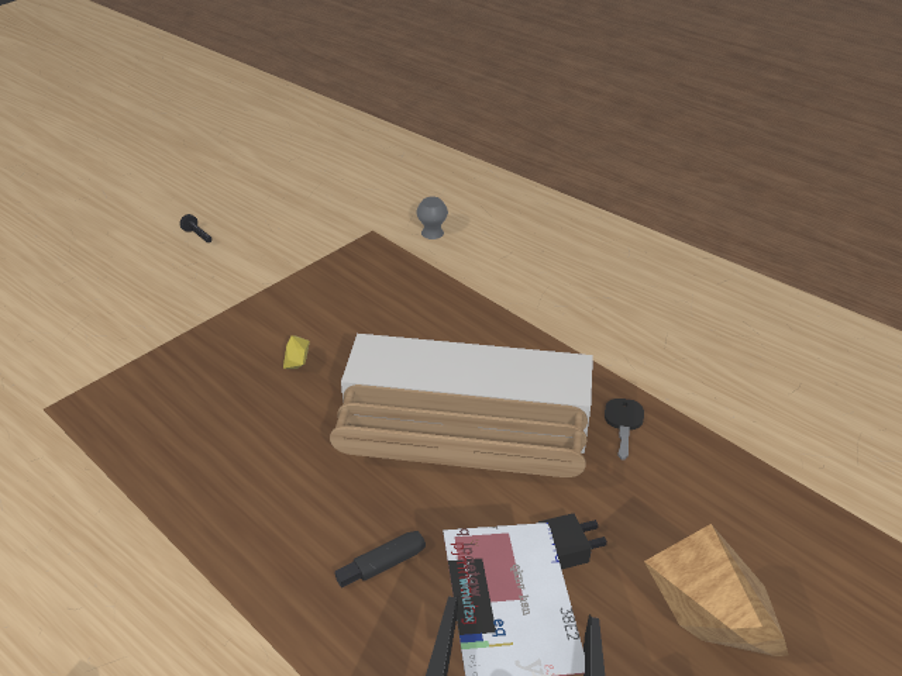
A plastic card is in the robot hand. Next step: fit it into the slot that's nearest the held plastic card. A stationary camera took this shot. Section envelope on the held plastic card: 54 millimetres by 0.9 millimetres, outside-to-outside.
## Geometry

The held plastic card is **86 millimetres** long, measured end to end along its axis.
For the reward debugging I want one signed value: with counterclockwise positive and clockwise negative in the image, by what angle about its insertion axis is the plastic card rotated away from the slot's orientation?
-2.2°

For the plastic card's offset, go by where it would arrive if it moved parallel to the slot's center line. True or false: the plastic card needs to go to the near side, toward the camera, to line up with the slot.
False

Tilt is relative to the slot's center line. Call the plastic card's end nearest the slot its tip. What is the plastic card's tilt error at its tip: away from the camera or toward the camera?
The tip is off by 3.8° away from the camera.

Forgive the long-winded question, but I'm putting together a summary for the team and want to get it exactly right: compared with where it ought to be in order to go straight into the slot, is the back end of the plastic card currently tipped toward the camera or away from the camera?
Toward

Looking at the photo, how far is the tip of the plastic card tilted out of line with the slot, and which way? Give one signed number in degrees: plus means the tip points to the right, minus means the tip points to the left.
-15.1°

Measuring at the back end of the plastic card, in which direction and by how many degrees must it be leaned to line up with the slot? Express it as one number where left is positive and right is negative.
+15.1°

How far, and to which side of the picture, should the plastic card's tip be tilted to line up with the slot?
15.1° to the right

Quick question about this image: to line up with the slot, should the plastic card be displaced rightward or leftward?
It should be displaced rightward.

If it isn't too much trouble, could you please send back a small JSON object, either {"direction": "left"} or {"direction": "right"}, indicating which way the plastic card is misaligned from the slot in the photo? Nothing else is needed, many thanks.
{"direction": "left"}

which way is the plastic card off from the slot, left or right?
left
